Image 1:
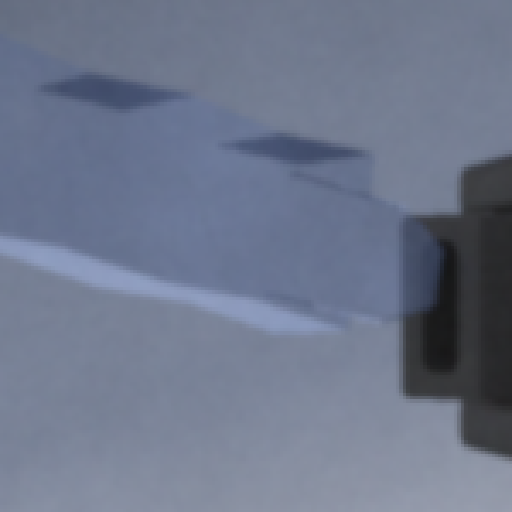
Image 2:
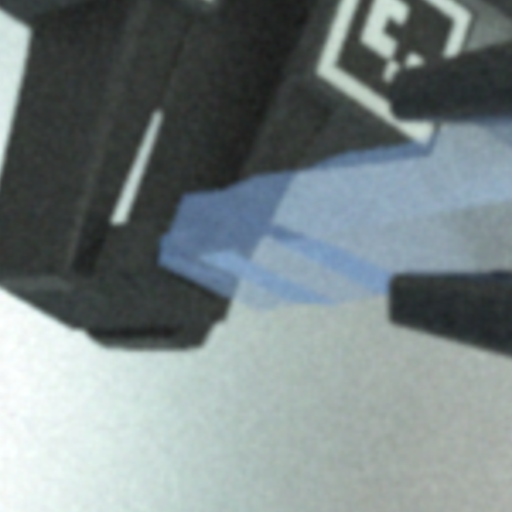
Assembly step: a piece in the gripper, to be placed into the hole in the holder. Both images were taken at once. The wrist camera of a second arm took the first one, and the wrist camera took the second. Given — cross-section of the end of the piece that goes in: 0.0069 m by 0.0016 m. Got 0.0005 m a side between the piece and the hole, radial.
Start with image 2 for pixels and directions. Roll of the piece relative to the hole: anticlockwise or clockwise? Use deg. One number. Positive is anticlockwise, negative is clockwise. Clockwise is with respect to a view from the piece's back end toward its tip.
1

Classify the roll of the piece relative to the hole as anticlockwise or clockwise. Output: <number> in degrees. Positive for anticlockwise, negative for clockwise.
1

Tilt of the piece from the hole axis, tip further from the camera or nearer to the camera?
Further

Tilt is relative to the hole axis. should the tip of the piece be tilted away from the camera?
no

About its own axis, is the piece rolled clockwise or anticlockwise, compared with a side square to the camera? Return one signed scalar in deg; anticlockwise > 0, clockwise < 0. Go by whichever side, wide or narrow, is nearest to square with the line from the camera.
-34

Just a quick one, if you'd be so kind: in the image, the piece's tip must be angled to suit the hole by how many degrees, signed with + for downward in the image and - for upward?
-2°

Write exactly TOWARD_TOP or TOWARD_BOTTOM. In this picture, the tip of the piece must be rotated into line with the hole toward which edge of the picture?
TOWARD_TOP

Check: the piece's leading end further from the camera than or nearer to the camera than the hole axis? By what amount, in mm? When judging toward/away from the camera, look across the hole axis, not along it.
1.5 mm nearer

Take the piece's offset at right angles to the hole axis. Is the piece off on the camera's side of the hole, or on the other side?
the camera's side
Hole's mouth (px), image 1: [440, 307]
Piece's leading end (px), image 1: [432, 277]
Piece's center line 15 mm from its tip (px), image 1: [224, 216]
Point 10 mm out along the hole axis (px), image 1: [313, 307]
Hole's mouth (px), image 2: [189, 270]
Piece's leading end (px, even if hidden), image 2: [178, 261]
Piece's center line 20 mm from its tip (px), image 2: [295, 241]
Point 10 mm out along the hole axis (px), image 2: [268, 262]
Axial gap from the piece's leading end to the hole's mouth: 0.5 mm
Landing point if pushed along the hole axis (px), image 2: [174, 262]
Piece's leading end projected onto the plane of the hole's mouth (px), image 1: [439, 277]

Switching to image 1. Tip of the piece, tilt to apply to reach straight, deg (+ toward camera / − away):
-6°

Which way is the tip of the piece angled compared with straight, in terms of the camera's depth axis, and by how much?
Toward the camera, 6°

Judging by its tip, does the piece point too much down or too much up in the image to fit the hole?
down

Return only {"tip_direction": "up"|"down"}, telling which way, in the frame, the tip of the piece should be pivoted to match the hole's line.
{"tip_direction": "up"}
